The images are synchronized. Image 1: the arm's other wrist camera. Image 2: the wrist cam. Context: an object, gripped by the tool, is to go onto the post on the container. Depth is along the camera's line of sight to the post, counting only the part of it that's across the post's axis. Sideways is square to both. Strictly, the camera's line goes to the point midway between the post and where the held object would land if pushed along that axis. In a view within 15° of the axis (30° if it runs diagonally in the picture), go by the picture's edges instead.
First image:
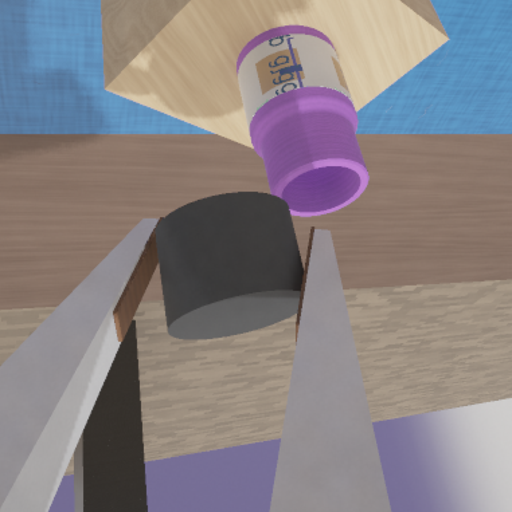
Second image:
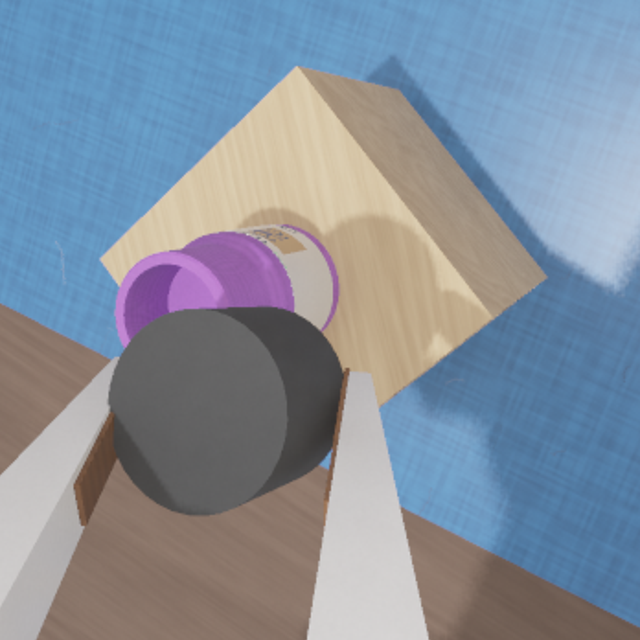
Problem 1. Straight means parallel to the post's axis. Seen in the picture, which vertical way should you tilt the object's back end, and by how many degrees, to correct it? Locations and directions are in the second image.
Down, 7°
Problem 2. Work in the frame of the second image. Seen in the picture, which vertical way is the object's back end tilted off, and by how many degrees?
Up, 7°
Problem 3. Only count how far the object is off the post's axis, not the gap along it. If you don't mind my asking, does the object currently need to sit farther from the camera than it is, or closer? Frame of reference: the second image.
farther
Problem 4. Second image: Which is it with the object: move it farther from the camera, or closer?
Move it farther from the camera, 19.3 mm.
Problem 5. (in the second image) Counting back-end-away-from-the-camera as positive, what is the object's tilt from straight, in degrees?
-3 degrees
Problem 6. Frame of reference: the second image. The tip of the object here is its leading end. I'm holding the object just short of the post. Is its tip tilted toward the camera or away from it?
Away from the camera.
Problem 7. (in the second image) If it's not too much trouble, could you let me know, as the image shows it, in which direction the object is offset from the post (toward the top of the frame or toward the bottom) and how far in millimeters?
Toward the bottom of the frame, 20.0 mm
